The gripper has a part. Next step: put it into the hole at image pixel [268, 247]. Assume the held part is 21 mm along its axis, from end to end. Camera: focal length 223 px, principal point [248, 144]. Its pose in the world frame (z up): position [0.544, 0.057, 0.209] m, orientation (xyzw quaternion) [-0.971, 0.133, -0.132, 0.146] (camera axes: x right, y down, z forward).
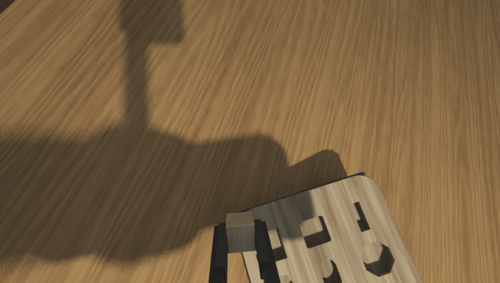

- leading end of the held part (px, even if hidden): [240, 224]
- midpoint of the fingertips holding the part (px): [240, 228]
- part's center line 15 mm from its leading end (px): [240, 234]
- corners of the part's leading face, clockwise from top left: [227, 214], [250, 212], [252, 234], [229, 236]
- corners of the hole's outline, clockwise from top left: [250, 236], [277, 227], [287, 258], [259, 267]

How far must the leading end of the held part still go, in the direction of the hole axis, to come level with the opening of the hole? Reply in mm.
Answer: Can't tell exactly from nearly end-on: about 0 to 20 mm. A look from the side would settle it.
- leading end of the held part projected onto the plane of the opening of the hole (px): [241, 222]

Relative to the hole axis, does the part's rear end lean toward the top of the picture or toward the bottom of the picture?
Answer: down

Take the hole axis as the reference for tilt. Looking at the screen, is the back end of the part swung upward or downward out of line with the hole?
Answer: downward

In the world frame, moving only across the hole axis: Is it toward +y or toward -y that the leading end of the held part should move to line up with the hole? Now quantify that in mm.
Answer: 24.1 mm -y

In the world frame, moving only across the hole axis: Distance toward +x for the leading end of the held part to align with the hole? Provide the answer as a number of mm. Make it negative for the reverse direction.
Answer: 14.5

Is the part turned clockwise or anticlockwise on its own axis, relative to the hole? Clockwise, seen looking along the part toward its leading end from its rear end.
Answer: clockwise

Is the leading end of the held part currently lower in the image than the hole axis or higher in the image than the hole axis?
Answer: higher

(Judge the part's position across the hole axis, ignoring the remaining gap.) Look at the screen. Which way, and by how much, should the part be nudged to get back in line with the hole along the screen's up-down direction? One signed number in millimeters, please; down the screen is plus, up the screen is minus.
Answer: +18.5 mm

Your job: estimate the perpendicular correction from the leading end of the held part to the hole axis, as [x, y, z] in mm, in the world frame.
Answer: [14.5, -24.1, 3.8]

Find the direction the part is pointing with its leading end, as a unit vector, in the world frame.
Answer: [0.25, 0.36, -0.90]

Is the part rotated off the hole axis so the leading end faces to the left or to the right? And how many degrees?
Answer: 5 degrees left

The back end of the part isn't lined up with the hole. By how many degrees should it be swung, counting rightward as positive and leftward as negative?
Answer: -5°

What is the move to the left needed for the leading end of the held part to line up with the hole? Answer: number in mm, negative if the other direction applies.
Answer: -21.5

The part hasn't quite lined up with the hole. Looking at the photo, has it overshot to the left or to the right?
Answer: It has overshot to the left.

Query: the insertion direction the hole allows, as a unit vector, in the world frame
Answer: [0.25, 0.00, -0.97]
